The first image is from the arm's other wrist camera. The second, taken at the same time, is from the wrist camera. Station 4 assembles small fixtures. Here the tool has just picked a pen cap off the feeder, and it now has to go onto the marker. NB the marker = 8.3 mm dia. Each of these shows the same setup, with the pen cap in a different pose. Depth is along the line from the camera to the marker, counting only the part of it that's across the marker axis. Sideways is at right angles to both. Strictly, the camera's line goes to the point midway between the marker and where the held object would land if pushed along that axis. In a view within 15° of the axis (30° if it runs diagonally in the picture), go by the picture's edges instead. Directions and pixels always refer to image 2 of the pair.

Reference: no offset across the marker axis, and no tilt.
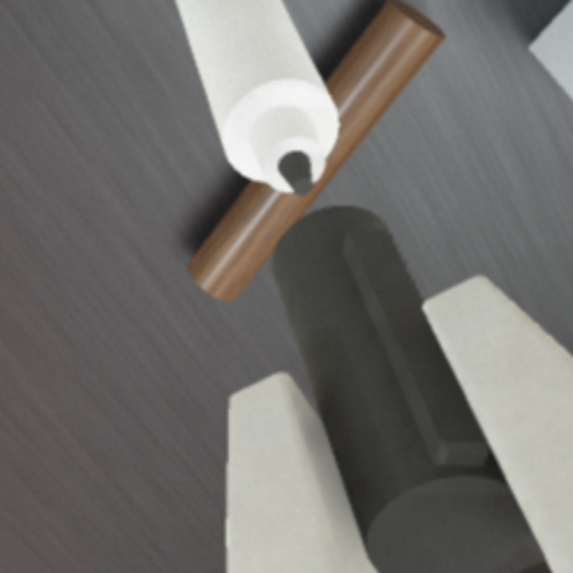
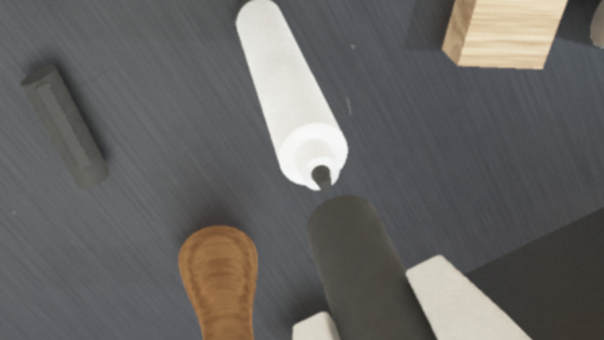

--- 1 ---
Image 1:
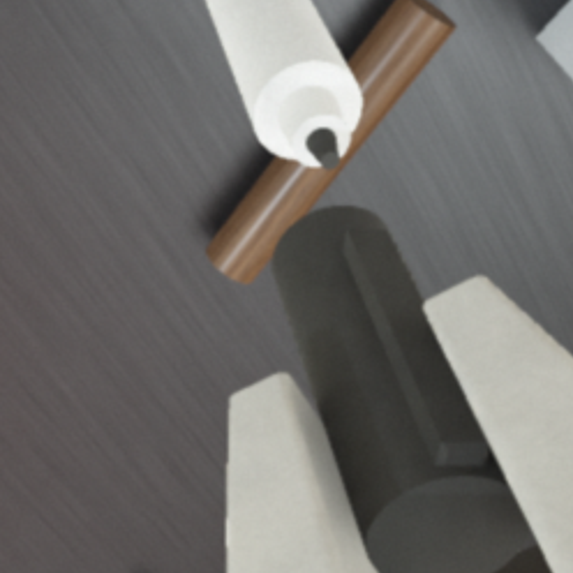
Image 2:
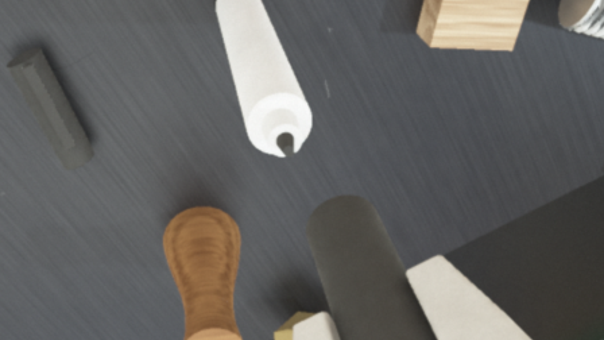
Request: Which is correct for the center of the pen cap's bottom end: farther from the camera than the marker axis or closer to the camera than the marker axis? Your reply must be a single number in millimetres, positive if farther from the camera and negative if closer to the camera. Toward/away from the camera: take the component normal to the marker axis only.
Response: 4.7
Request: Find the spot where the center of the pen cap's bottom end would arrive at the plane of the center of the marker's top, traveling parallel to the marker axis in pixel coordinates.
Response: (315, 161)

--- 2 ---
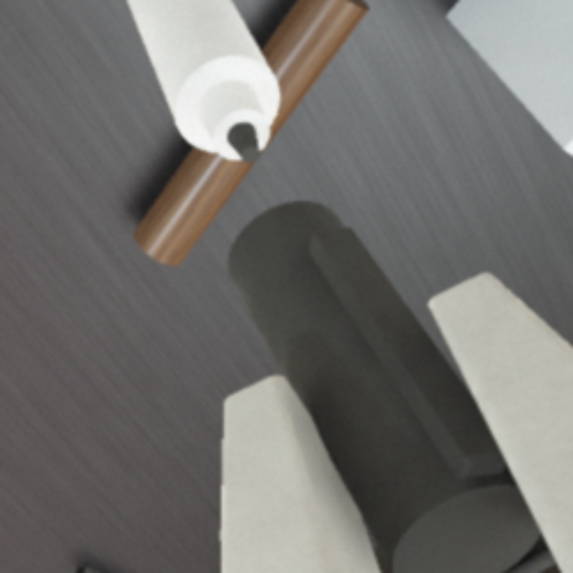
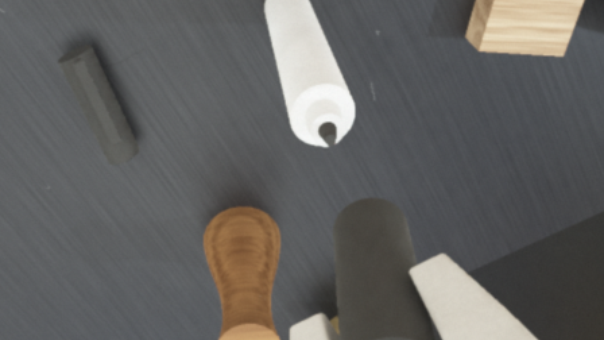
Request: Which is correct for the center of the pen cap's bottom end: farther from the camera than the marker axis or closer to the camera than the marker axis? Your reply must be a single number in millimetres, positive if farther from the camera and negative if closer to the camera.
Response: 5.9
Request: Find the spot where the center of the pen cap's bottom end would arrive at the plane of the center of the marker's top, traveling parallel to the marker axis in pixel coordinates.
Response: (345, 160)

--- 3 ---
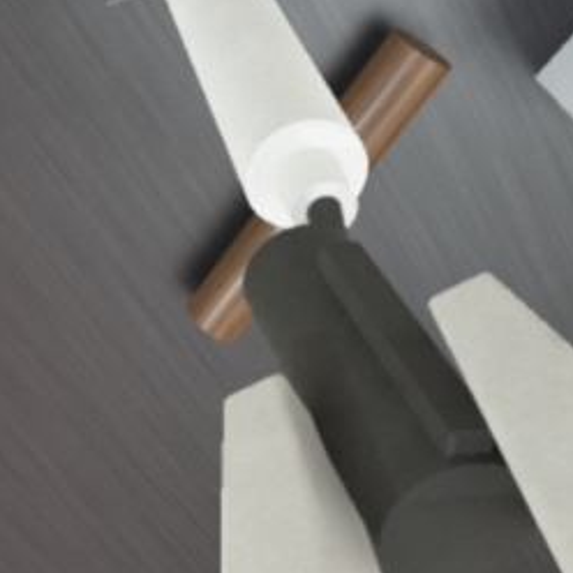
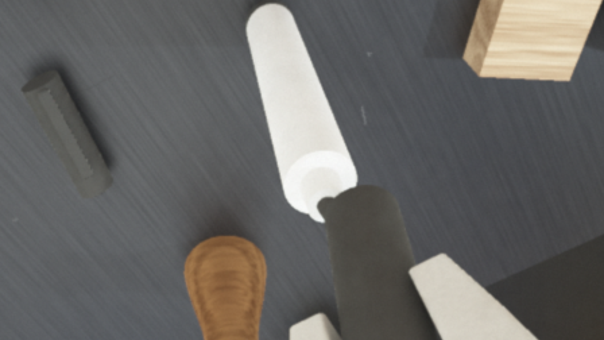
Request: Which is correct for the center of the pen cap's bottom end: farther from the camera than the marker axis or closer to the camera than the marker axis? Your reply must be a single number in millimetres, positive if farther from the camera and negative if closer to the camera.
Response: -1.1
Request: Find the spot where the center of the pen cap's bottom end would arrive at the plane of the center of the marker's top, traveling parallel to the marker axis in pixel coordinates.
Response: (357, 205)

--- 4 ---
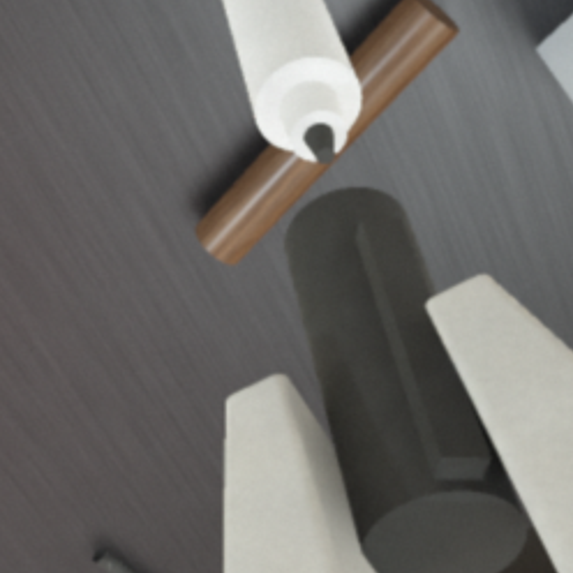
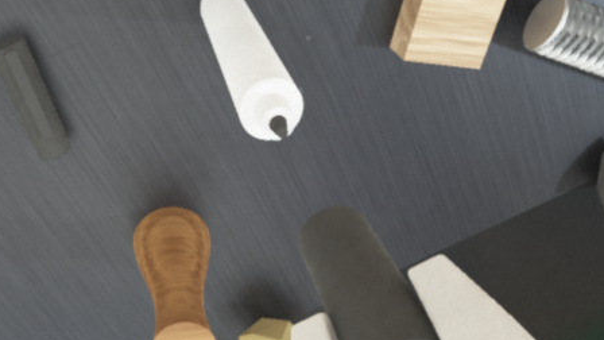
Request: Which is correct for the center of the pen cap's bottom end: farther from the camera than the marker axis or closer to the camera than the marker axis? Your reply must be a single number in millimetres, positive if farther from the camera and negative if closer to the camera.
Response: 9.2
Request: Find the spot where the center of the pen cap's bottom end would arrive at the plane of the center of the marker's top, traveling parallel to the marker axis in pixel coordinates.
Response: (299, 167)
